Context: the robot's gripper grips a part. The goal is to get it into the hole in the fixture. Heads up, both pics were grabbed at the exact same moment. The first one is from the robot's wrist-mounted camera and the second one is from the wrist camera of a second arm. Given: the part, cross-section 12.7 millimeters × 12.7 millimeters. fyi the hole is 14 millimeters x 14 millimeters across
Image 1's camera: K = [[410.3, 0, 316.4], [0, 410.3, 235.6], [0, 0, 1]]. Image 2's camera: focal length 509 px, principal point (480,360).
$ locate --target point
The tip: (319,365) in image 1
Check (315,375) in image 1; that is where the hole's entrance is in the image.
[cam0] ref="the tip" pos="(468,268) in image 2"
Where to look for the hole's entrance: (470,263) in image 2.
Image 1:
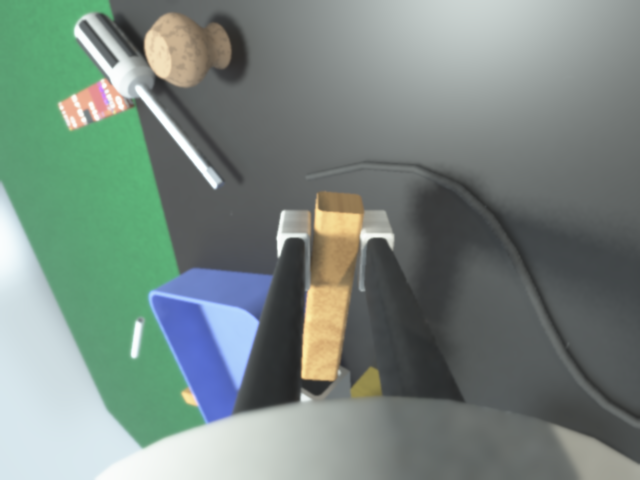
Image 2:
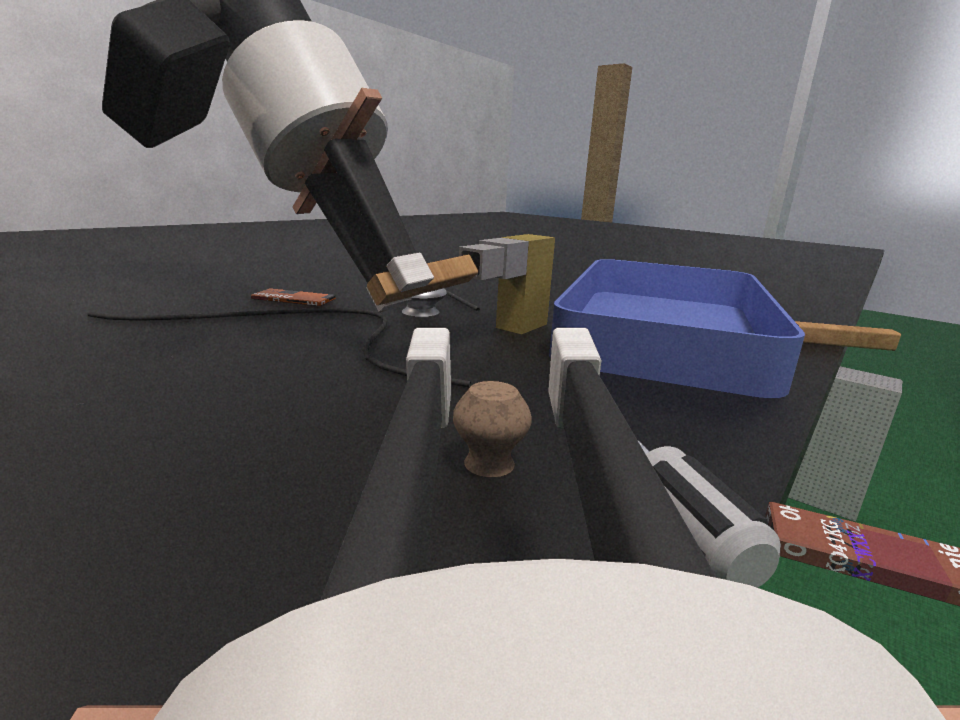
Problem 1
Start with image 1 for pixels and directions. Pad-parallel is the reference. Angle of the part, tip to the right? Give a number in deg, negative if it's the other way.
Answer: -5
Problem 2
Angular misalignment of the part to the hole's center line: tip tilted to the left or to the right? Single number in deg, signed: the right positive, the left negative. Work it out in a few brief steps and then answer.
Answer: Tip at (319,365)
50 mm back along its center line: (334,246)
If it were straight, that would be at (307,244)
The difference has a component of 26.2 px to the right
At about 3.37 px/mm, that's 26.2 / 3.37 = 7.8 mm
Its rear end leans asin(7.8 / 50) = 9° that way, so its tip points to the left
Answer: -9
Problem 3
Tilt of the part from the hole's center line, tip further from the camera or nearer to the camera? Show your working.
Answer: If it were straight, the part would be seen about 44° from end-on
It's seen about 42° from end-on
Its rear end leans 44 - 42 = 2° nearer to the camera, so its tip points further from the camera
Answer: Further
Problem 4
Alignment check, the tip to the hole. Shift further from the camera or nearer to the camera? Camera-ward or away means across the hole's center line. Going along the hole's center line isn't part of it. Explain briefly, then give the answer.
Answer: Image 1: tip at (319,365), hole at (315,375)
Image 2: tip at (468,268), hole at (470,263)
Let g be the gap along the axis, d the offset away from image 1's camera, and s the offset to the right in image 1
s ≈ 1.6 mm
In image 1 it looks 3.3 mm out along the axis: 0.68 g + 0.74 d - 0.01 s = 3.3
In image 2 it looks 1.8 mm out along the axis: 0.62 g - 0.37 d + 0.69 s = 1.8
Solving: g = 2.5 mm, d = 2.2 mm
Answer: Nearer
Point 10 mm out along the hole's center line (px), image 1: (313,354)
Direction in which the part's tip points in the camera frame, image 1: [-0.09, 0.86, 0.51]
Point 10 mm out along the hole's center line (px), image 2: (459,265)
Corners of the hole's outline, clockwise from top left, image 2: (461,249), (480,252), (479,276), (460,273)
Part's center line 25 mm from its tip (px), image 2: (435,276)
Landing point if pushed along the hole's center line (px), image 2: (470,268)
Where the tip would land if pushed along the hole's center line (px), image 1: (319,370)
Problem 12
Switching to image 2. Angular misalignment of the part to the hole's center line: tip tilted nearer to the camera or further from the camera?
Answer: Nearer
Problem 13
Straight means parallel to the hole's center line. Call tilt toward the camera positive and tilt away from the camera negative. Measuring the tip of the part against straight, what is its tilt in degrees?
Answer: +9°
